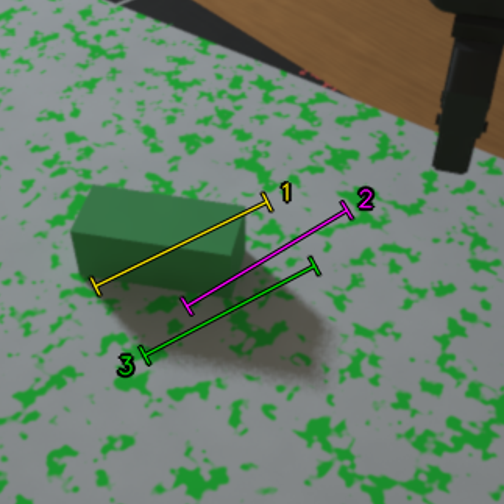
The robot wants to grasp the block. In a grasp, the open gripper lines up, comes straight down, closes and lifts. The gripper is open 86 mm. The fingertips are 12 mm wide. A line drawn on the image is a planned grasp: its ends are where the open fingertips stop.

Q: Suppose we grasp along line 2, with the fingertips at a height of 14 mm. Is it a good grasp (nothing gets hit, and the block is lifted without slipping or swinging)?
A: No.
